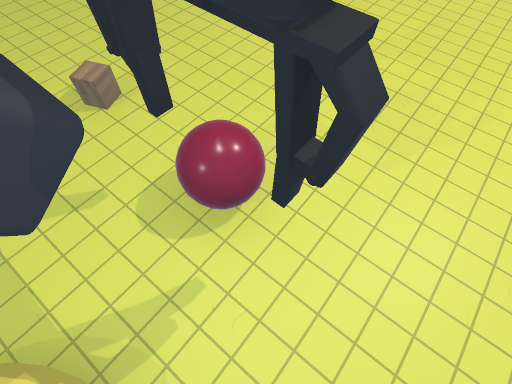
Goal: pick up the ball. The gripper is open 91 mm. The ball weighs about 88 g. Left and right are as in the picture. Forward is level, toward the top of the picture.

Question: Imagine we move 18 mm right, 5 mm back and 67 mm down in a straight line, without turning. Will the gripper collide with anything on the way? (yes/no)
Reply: yes
